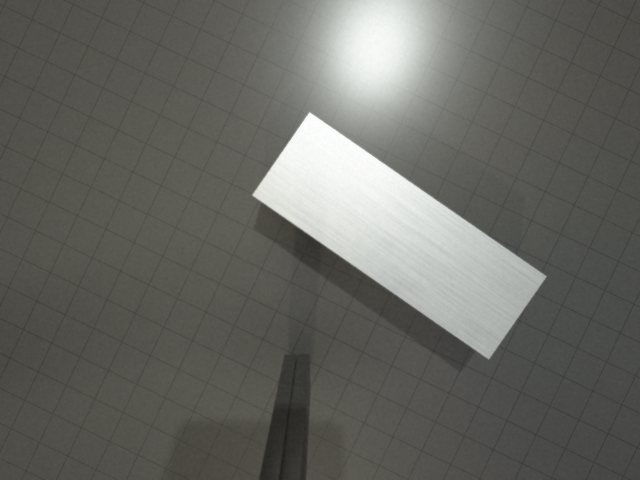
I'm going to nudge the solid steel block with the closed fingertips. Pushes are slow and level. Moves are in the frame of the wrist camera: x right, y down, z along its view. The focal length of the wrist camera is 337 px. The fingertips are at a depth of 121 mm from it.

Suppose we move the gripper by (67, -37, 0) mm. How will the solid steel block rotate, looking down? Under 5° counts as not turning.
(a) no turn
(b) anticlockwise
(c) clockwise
b
